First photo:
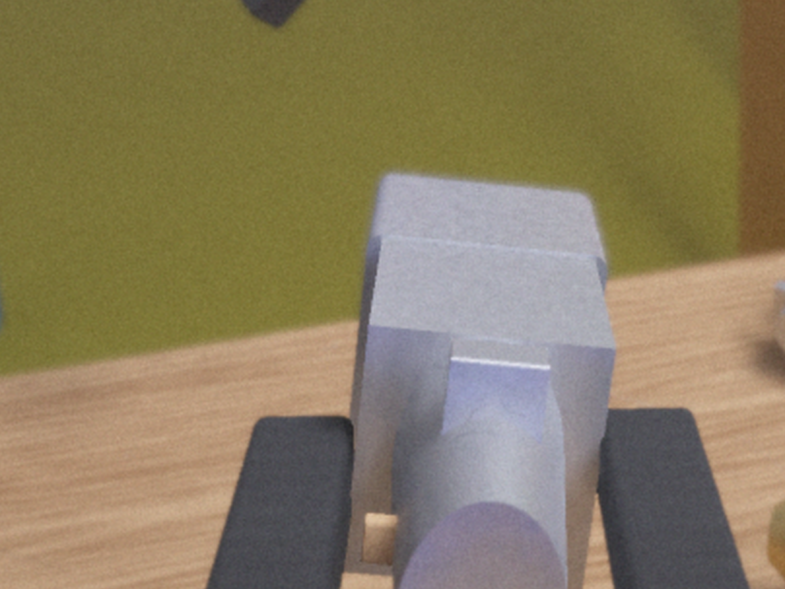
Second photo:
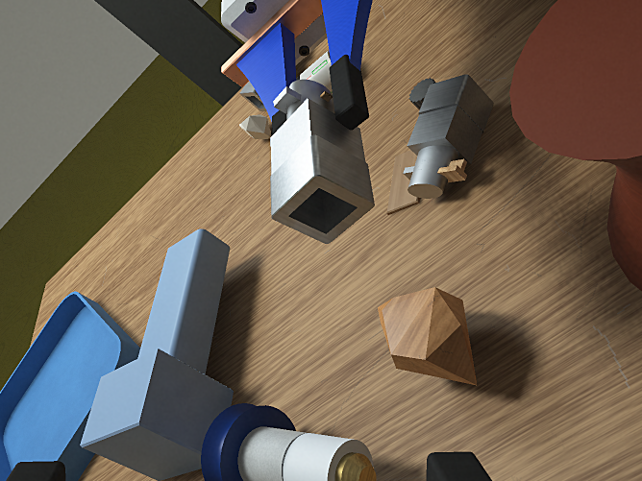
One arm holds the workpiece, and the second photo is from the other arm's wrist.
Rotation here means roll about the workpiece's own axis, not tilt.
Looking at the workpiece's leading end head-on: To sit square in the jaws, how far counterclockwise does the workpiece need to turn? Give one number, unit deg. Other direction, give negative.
-7
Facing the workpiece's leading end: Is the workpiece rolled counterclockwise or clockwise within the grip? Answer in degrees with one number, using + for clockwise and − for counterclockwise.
-7
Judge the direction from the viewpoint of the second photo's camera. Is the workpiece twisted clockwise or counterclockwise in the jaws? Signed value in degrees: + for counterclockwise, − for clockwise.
7
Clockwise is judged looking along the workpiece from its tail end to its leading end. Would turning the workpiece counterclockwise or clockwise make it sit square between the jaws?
counterclockwise
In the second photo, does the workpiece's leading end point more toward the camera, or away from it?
toward
